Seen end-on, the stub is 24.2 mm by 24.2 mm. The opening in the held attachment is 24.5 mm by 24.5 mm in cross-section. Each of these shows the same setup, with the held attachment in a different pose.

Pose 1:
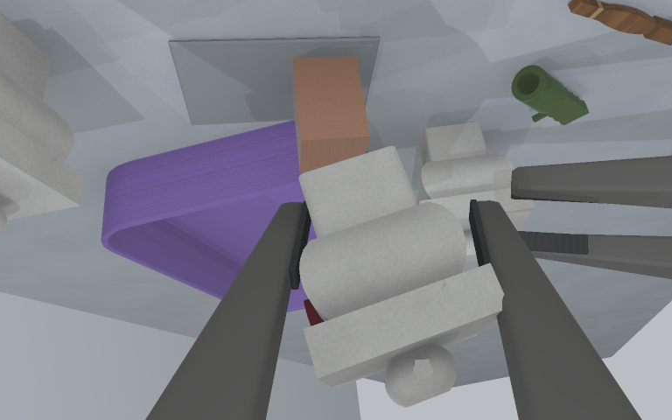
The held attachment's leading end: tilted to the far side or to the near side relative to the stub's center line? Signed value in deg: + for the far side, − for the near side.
-3
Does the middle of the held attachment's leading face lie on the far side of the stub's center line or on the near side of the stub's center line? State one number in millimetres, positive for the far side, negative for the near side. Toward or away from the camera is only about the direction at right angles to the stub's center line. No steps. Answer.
-29.6
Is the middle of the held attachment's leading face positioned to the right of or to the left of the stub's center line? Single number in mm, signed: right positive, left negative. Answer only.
4.2
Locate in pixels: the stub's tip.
(333, 155)
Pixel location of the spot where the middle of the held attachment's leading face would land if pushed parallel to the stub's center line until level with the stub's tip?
(339, 110)

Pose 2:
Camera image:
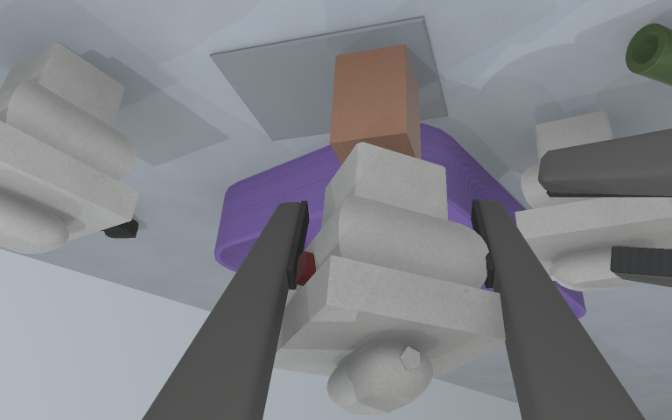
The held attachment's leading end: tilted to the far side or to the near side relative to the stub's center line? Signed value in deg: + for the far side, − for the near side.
4
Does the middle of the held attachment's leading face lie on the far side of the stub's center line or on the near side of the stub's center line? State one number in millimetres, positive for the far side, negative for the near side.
-4.0
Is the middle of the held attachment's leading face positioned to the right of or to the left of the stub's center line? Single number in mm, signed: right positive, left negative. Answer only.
2.1
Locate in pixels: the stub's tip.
(377, 158)
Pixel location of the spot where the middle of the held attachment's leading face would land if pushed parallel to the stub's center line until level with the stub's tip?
(384, 152)

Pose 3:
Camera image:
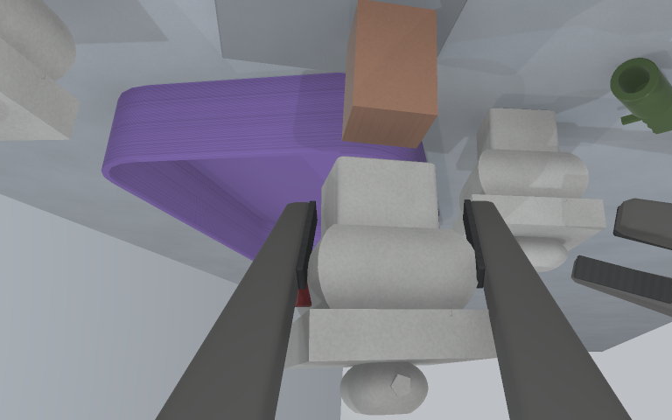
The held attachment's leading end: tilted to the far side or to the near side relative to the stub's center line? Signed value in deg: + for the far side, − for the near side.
0
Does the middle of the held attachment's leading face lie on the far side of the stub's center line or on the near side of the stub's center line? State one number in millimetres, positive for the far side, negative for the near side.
6.8
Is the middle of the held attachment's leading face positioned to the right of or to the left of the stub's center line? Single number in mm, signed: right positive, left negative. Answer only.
-3.1
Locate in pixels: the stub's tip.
(387, 128)
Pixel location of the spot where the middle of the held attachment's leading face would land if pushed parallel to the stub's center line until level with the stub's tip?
(376, 138)

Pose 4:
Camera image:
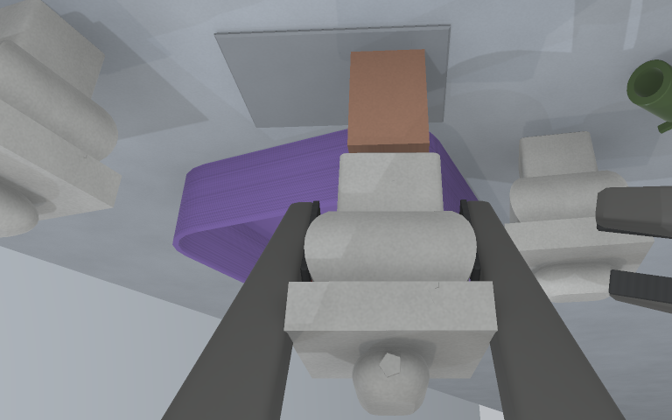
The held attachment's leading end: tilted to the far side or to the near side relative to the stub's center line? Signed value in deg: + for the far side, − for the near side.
3
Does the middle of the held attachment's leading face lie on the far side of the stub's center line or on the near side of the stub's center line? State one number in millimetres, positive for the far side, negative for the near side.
-2.7
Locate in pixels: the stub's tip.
(389, 164)
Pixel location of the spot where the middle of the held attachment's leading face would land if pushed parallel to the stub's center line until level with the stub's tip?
(389, 160)

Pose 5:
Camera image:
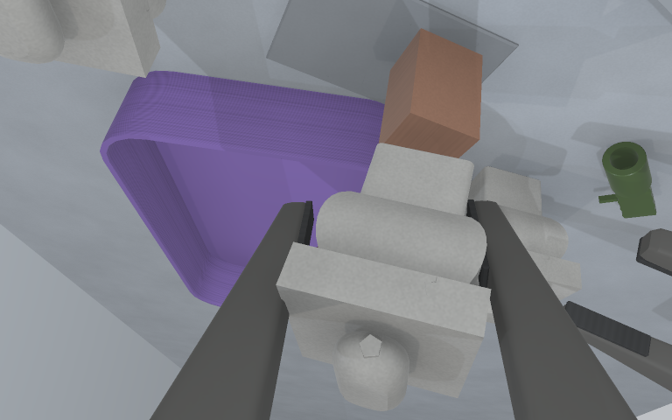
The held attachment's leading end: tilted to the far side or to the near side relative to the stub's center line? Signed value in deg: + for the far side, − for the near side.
3
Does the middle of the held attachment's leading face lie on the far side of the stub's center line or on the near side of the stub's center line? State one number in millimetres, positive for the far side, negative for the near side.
-1.9
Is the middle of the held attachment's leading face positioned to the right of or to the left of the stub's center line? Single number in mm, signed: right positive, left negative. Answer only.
-0.3
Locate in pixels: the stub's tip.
(426, 145)
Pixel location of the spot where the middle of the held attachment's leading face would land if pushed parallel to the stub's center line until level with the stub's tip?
(426, 142)

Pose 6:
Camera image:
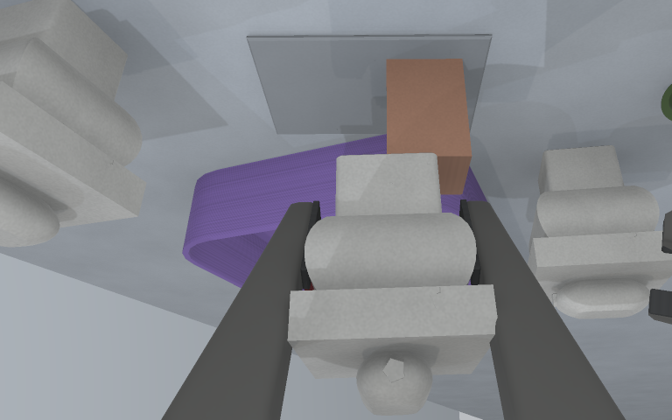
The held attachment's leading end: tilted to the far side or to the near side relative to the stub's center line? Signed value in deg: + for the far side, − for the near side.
0
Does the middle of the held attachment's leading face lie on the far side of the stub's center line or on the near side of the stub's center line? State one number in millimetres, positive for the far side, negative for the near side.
-1.0
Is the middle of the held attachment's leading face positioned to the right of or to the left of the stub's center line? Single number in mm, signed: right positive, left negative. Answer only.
-12.1
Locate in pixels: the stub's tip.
(426, 176)
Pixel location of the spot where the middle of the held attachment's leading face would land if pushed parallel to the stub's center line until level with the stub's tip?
(387, 176)

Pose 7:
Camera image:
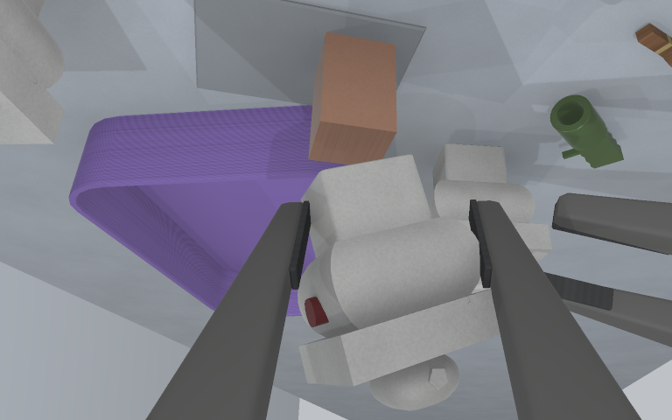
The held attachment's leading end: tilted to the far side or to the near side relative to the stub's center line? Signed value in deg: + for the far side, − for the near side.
-13
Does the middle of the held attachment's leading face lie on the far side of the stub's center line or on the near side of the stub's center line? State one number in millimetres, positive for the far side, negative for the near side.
-8.5
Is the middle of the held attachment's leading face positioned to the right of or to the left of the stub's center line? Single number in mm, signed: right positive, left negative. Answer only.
1.5
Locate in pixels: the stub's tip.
(350, 146)
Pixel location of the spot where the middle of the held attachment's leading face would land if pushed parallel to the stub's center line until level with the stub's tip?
(355, 132)

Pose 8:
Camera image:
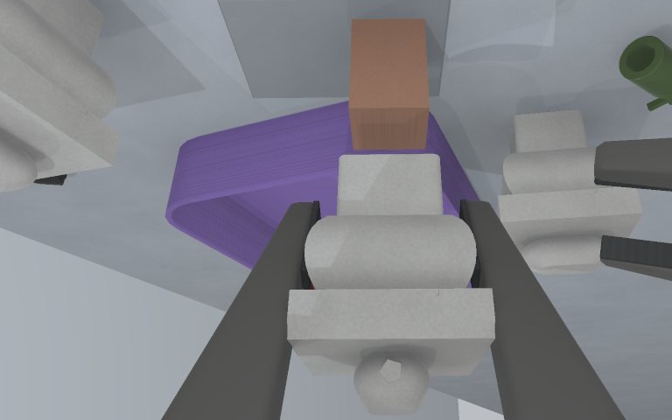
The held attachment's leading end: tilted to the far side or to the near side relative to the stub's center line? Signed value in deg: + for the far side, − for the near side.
0
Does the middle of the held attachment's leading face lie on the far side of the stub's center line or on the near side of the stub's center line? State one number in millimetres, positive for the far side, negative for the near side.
0.0
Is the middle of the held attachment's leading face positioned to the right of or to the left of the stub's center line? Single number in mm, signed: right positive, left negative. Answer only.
0.0
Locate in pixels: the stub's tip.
(389, 129)
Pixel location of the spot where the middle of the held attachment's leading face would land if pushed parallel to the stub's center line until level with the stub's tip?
(389, 129)
